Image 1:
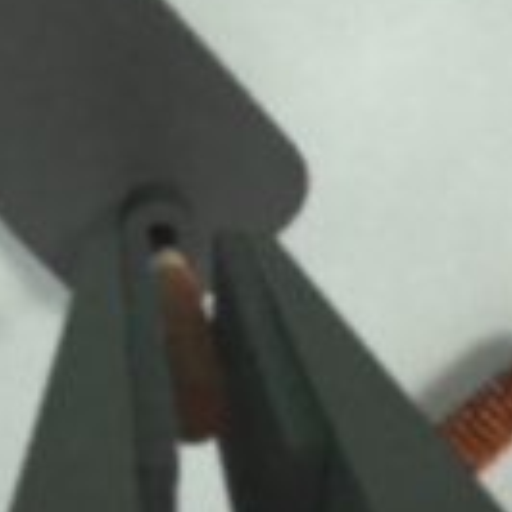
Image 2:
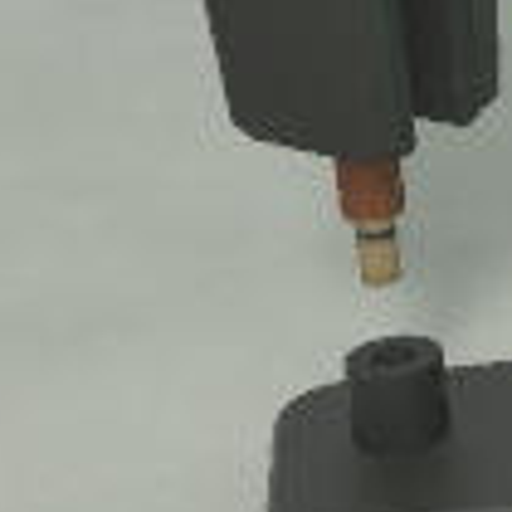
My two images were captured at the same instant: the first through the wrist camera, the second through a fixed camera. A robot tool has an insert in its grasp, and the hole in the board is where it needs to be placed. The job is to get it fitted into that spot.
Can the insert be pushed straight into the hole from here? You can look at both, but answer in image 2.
Yes. It's lined up and straight, so slide it straight in.
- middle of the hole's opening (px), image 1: (159, 240)
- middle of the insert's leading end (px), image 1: (166, 266)
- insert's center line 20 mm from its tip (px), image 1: (182, 350)
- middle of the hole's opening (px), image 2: (392, 356)
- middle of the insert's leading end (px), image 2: (381, 279)
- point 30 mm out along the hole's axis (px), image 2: (356, 46)
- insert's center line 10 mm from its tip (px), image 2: (369, 176)
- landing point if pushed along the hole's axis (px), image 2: (390, 357)
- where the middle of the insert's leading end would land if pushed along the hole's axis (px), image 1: (162, 241)
